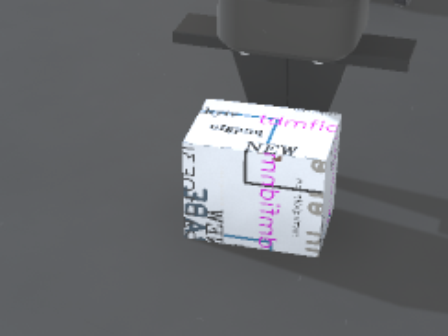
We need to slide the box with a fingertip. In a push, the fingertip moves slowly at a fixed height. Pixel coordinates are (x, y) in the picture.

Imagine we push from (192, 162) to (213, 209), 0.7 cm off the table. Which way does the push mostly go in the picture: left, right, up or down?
down

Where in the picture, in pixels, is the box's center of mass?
(261, 176)

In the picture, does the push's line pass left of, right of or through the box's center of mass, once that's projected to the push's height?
Left of it

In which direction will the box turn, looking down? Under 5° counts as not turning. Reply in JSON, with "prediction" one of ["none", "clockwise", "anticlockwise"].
{"prediction": "anticlockwise"}
